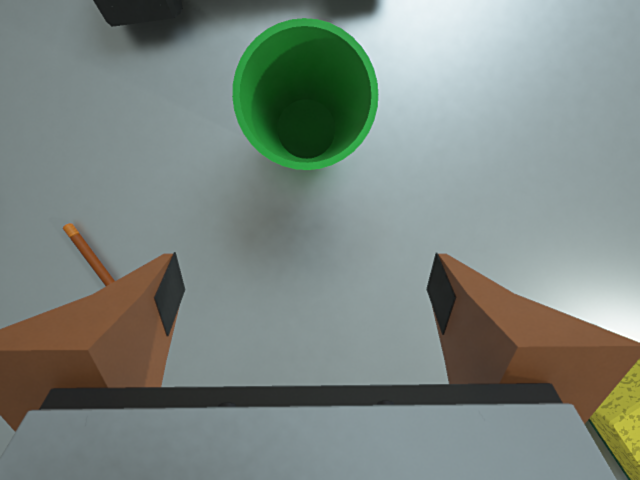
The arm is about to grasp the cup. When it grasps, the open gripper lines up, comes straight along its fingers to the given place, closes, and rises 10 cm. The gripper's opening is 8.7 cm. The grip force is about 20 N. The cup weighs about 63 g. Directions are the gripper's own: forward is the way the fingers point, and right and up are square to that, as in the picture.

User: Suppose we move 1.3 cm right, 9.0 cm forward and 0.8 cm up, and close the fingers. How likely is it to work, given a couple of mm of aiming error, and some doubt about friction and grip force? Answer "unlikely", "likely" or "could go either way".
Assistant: could go either way

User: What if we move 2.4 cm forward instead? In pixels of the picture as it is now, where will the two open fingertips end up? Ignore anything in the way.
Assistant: [196, 231] and [415, 231]

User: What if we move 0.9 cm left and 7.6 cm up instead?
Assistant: [76, 20] and [455, 28]

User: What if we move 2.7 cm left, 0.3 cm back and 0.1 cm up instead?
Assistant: [95, 276] and [354, 276]

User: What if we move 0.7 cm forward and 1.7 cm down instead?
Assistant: [194, 291] and [417, 290]
